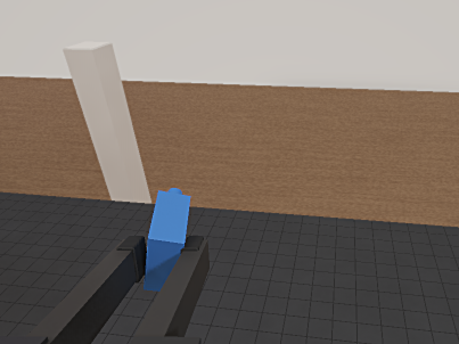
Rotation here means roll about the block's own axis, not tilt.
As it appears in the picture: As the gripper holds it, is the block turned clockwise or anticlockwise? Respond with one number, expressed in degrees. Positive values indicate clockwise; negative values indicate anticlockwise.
17

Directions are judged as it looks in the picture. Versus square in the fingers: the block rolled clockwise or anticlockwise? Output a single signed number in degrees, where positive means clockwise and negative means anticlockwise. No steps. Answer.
17
